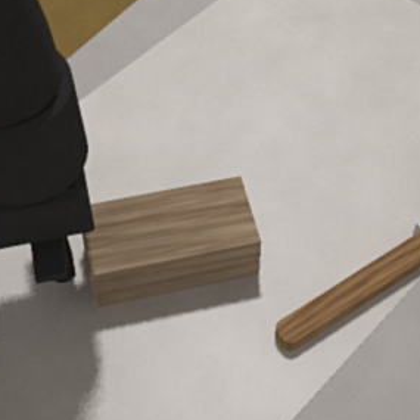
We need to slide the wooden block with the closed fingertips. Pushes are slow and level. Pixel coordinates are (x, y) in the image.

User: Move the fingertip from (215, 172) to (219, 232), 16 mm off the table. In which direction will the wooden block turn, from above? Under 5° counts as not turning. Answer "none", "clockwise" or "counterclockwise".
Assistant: clockwise
